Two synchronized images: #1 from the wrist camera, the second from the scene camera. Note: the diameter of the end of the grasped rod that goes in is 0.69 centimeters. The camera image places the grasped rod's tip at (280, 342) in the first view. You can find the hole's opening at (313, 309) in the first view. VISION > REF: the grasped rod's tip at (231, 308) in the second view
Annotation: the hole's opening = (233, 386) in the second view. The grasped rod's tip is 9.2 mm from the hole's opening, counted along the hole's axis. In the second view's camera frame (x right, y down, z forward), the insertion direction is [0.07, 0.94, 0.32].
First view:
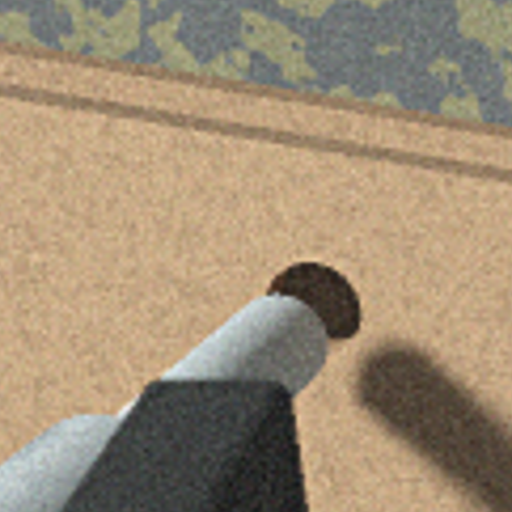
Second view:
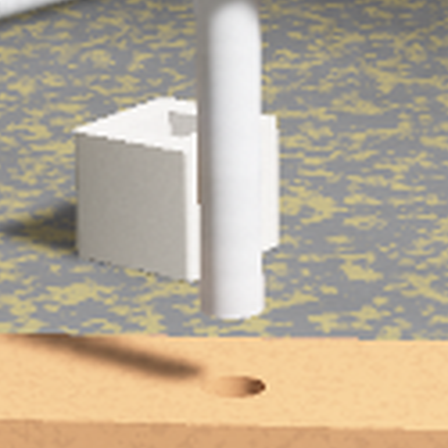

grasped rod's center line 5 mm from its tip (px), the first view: (260, 359)
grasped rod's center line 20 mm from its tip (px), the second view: (228, 134)
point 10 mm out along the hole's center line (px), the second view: (231, 302)
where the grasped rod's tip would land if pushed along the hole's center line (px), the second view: (232, 386)
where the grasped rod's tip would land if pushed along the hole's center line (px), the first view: (313, 311)

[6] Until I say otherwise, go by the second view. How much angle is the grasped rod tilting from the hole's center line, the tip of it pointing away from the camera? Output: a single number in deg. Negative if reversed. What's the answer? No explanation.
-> 0
